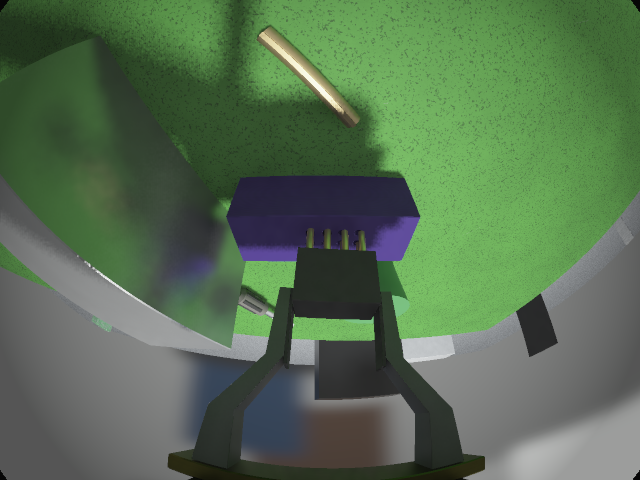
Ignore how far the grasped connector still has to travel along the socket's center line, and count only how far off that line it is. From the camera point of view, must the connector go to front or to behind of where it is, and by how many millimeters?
To behind, 4.3 mm
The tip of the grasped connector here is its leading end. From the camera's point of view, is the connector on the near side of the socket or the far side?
The near side.
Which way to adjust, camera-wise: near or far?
Far.
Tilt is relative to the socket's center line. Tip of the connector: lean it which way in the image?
Left
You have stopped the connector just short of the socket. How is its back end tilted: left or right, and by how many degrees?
Left, 2.6°
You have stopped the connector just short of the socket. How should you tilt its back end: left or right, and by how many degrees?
Right, 2.6°
